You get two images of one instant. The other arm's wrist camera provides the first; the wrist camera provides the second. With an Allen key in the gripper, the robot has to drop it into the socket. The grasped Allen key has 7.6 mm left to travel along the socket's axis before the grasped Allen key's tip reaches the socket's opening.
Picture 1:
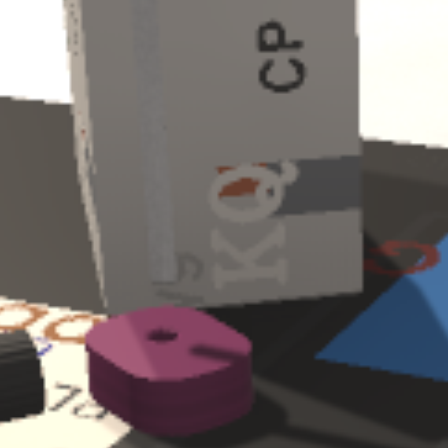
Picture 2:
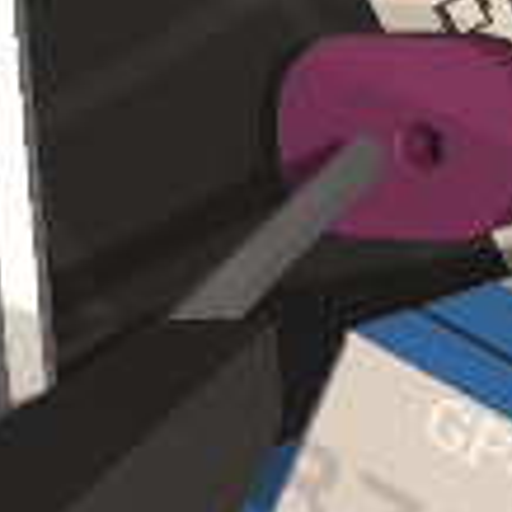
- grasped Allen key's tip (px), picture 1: [164, 282]
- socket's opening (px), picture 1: [163, 334]
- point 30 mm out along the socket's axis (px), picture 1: [147, 105]
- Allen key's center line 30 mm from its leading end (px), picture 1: [146, 36]
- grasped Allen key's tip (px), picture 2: [365, 155]
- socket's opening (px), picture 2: [419, 147]
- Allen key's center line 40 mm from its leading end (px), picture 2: [230, 289]
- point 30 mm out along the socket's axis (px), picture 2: [238, 185]
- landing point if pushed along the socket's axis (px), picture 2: [407, 146]
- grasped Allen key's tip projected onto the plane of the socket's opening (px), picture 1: [167, 337]

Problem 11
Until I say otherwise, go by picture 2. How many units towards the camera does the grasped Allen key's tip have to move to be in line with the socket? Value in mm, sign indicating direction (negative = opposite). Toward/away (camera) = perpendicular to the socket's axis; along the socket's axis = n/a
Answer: 1.1

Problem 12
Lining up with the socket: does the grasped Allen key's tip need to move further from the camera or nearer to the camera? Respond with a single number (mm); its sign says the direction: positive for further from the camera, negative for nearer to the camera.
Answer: -1.1

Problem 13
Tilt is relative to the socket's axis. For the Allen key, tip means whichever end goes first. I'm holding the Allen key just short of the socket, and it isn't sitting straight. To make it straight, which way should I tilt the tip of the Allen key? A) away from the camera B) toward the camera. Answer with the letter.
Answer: B

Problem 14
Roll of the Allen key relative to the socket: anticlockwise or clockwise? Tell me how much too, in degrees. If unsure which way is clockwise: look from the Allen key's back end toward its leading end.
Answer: Unclear from this view: somewhere between 20.0 degrees clockwise and 8.0 degrees anticlockwise. A closer look or another angle would help.

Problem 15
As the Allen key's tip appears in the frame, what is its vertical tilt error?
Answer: Tip tilted up
